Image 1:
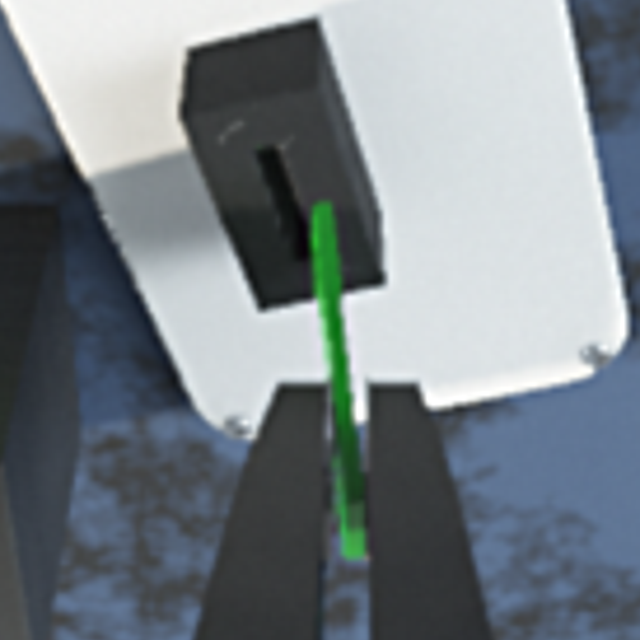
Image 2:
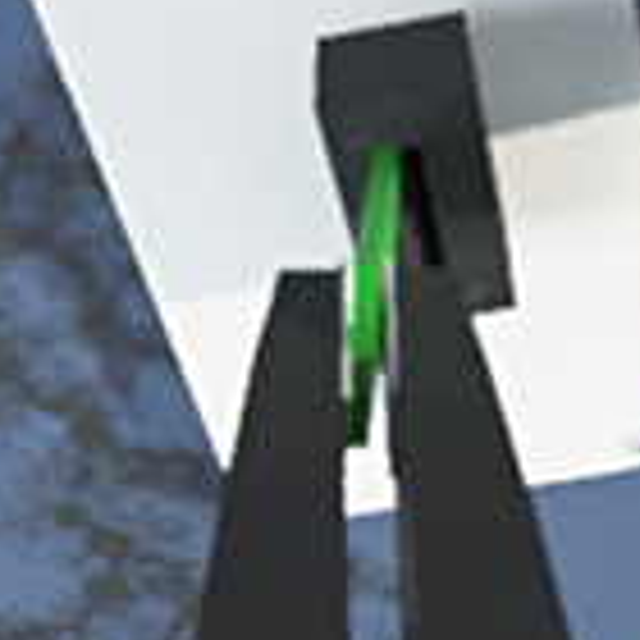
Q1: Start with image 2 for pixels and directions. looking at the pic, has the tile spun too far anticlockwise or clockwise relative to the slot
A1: clockwise
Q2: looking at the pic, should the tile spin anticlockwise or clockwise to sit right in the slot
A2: anticlockwise
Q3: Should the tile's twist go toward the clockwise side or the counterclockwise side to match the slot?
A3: counterclockwise
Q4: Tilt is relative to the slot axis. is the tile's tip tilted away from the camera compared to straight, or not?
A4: yes
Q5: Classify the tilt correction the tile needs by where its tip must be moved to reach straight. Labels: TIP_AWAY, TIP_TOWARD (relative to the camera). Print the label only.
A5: TIP_TOWARD
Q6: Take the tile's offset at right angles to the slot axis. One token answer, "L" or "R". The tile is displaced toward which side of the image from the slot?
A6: L
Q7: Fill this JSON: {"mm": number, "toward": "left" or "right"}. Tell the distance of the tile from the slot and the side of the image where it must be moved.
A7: {"mm": 4.2, "toward": "right"}
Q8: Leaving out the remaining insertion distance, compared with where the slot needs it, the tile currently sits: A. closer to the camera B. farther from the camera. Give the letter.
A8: A
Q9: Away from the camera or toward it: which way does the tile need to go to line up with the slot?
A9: away
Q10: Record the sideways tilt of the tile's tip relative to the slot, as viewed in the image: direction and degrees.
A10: Right, 3°
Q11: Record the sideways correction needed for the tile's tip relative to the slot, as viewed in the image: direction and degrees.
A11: Left, 3°
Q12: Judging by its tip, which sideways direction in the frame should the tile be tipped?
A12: Left
